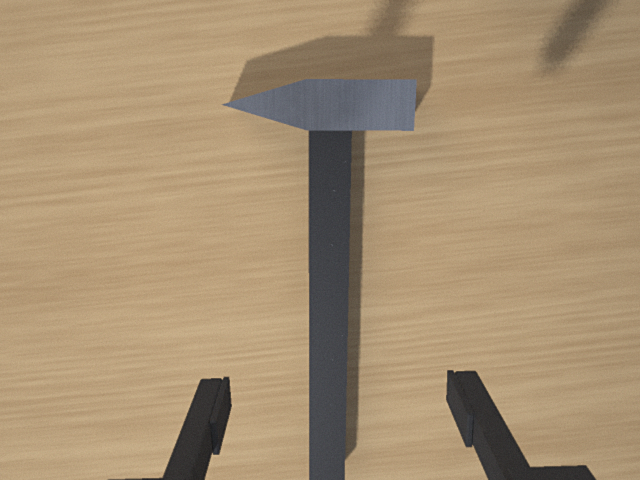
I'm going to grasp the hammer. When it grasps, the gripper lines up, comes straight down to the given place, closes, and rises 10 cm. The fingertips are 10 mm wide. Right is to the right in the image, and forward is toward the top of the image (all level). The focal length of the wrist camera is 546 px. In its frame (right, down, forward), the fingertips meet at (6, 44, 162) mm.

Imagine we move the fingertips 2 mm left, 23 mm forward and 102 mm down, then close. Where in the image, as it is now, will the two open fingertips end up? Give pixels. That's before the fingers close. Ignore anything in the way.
(256, 230) and (394, 226)

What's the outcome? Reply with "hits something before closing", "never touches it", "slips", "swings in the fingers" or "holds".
holds

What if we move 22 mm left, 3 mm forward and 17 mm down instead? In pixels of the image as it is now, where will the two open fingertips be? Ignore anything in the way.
(169, 355) and (366, 350)

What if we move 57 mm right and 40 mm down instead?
(402, 331) and (575, 326)

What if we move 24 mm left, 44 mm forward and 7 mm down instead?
(143, 241) and (366, 235)

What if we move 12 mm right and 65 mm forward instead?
(263, 173) and (505, 166)

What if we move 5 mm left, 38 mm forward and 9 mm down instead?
(214, 258) and (431, 252)

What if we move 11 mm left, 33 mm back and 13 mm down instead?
(207, 457) and (398, 451)

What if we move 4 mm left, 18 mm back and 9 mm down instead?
(226, 423) and (424, 418)
